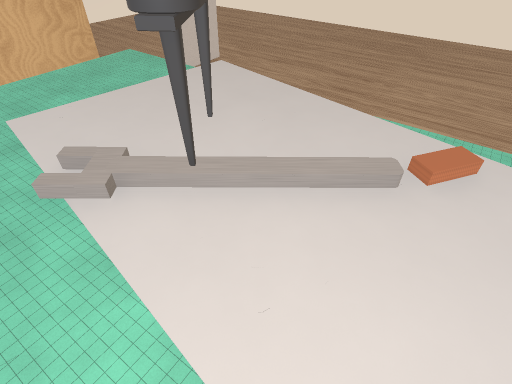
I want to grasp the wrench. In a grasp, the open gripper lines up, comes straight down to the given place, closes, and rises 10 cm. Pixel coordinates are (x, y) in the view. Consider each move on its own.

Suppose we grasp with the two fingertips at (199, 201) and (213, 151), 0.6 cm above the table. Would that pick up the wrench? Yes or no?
Yes

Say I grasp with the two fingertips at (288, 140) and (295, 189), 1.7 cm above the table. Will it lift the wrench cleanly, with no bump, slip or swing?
No.

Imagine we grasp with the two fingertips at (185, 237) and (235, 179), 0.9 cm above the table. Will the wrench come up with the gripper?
No

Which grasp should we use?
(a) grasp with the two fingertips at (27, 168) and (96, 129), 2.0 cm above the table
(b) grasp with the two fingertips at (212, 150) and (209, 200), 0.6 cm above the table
(b)
